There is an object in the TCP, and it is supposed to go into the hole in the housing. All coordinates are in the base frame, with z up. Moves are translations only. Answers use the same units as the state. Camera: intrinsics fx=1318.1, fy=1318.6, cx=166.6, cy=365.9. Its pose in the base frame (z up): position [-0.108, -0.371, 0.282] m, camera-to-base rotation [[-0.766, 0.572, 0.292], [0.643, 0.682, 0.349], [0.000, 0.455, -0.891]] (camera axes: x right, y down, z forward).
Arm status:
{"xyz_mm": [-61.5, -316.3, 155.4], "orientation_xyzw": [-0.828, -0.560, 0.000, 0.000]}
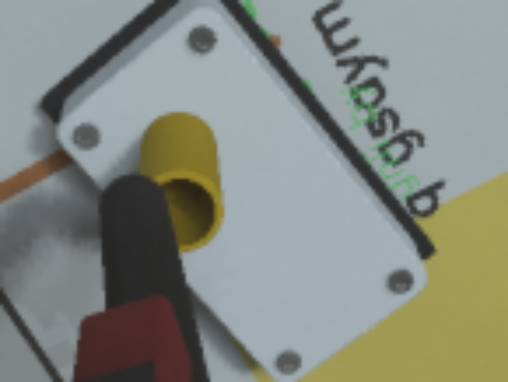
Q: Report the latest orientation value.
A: [-0.828, -0.560, 0.000, 0.000]
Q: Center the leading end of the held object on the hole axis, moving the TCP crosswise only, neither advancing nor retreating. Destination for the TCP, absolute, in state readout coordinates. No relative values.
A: [-65.0, -308.0, 155.4]
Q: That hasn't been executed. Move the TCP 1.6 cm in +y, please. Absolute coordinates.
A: [-61.5, -300.3, 155.4]
